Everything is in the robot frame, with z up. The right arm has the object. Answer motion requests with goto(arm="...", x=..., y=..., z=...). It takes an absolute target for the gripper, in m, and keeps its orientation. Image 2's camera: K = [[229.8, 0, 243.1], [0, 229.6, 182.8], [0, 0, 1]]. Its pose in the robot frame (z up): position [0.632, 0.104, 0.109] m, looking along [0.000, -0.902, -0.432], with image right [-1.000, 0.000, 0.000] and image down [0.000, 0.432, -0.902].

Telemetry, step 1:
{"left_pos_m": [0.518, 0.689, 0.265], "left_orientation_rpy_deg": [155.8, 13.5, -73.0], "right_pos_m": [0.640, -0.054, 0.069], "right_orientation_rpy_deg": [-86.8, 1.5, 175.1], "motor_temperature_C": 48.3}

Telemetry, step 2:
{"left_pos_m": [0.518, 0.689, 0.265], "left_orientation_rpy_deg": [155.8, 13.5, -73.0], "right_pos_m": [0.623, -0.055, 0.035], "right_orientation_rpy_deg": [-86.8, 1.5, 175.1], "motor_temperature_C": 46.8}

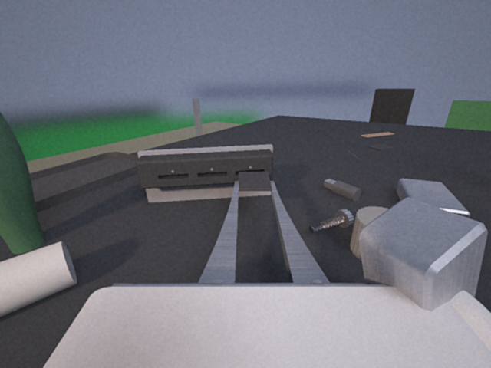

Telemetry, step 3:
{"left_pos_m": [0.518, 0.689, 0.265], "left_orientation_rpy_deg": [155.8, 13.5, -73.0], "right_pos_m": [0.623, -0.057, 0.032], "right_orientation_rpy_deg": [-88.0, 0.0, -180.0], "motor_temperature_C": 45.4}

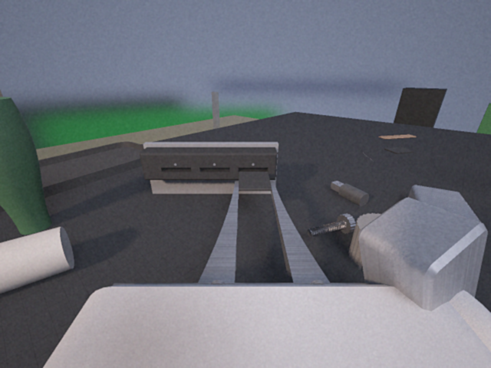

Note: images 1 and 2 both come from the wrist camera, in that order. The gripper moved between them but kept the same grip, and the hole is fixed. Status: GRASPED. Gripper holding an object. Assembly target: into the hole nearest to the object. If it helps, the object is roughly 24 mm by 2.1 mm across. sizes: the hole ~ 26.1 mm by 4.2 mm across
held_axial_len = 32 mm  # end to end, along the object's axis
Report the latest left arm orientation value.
[155.8, 13.5, -73.0]

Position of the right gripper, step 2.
[0.623, -0.055, 0.035]

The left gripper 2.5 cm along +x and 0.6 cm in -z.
goto(arm="left", x=0.543, y=0.689, z=0.259)

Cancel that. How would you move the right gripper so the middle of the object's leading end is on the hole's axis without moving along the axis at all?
goto(arm="right", x=0.623, y=-0.057, z=0.032)
